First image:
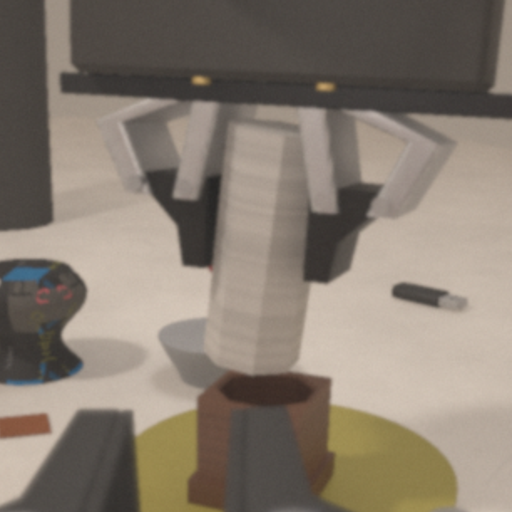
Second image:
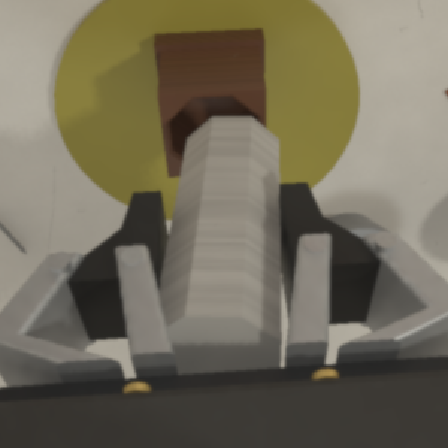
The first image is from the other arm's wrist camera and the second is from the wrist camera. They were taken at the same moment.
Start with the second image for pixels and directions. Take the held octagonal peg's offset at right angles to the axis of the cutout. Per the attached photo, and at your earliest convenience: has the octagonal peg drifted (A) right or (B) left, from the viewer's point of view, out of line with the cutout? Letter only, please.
A
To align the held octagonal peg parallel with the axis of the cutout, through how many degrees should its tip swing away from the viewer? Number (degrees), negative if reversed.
-1
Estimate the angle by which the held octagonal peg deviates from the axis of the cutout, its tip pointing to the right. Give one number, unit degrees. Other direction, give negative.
6
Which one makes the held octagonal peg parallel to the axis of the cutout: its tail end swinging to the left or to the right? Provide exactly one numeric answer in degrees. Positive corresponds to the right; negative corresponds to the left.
6
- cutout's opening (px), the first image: (266, 387)
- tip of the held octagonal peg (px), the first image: (251, 355)
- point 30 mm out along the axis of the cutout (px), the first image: (270, 289)
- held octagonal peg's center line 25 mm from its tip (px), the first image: (262, 274)
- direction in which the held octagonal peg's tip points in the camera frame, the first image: [-0.13, 0.92, 0.37]
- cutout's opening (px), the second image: (214, 135)
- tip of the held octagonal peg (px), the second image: (233, 154)
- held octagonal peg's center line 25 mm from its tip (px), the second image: (228, 214)
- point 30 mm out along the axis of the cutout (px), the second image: (218, 204)
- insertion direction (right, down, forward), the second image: [-0.06, -0.64, 0.77]
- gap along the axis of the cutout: 9.3 mm
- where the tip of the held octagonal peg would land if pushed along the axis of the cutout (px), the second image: (231, 134)
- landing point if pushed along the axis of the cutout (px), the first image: (250, 384)
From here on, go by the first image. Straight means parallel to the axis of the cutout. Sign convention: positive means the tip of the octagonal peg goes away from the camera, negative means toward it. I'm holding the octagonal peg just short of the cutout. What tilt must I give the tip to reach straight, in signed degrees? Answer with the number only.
-3
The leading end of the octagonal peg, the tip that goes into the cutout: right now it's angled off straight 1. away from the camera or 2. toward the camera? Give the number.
1
